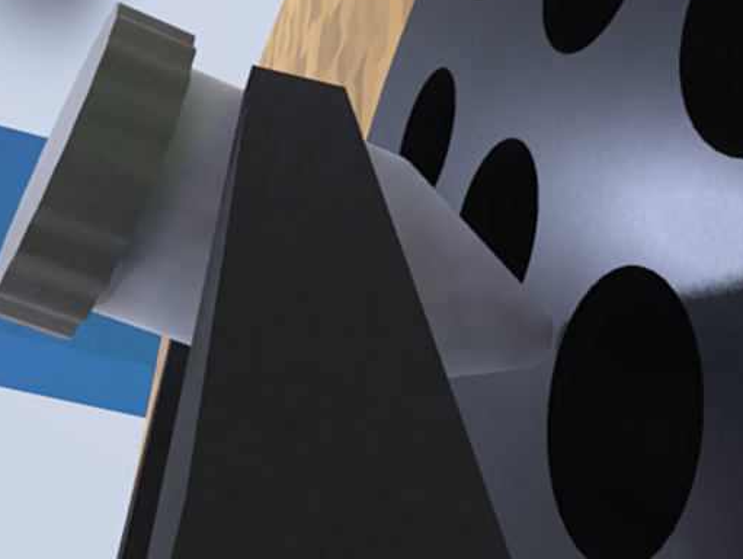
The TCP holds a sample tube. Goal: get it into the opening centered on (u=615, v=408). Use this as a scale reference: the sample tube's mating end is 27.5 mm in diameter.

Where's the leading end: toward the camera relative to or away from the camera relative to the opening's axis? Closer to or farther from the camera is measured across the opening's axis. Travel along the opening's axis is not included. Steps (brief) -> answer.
Leading end at (535, 338), opening at (615, 408)
Gap along the axis ≈ 2.5 mm
Pushed straight in, it lands at (554, 343)
Its miss has a component of 69.7 px away from the camera
Scale that way ≈ 4.5 px/mm
Offset = 69.7 / 4.5 = 15.5 mm
Final answer: Away

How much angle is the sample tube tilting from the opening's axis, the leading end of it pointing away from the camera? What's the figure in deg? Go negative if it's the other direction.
+7

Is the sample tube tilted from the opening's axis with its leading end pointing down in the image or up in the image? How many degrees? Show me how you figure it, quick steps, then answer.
Leading end at (535, 338)
50 mm back along its center line: (155, 190)
If it were straight, that would be at (132, 239)
The difference has a component of 50.3 px up in the image
At about 9.34 px/mm, that's 50.3 / 9.34 = 5.4 mm
Its back end leans asin(5.4 / 50) = 6° that way, so its leading end points down in the image
Final answer: 6° down

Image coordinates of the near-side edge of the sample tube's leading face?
(551, 342)

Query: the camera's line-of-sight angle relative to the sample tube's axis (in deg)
58
